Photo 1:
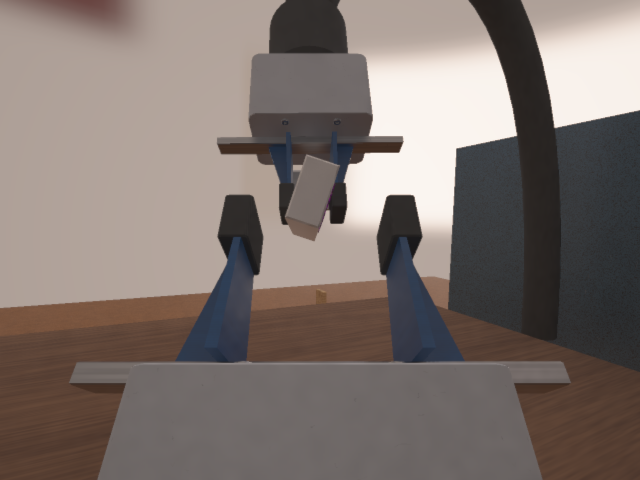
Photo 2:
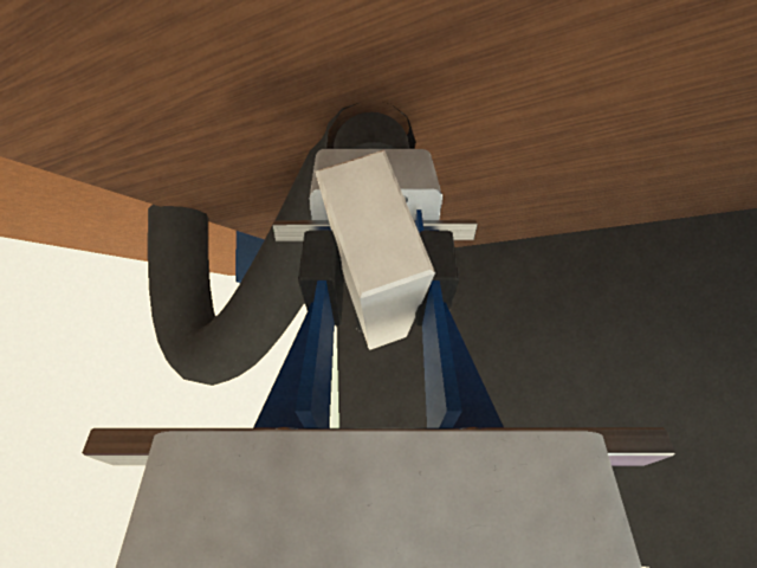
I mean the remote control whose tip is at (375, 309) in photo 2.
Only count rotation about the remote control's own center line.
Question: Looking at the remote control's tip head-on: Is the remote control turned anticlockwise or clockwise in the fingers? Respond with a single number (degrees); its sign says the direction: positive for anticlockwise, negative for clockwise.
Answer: -20

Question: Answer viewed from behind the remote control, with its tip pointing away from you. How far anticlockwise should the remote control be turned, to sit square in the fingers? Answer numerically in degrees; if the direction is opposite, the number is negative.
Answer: -20

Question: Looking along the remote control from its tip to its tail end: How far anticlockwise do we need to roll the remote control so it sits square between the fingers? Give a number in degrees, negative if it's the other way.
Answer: 20

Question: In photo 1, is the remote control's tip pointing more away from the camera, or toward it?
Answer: Toward

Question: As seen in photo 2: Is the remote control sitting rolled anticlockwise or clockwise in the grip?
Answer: Anticlockwise
